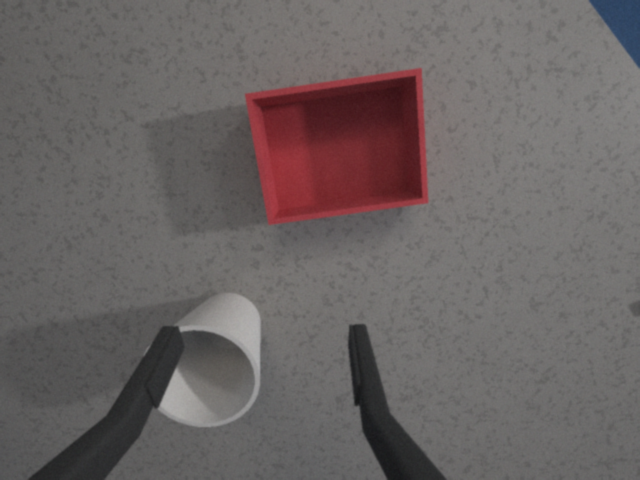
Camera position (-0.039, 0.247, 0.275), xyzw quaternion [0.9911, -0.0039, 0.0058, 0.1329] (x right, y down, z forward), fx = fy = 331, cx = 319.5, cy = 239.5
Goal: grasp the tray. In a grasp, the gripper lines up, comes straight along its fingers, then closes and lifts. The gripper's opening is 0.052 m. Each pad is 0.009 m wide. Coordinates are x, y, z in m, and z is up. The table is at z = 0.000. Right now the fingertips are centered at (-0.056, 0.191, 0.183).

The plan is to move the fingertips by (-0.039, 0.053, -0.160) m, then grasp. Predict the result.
It's held firmly, and lifts cleanly.

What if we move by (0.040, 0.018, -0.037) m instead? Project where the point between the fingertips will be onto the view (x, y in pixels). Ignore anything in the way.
(373, 245)

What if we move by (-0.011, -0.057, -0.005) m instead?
(246, 465)
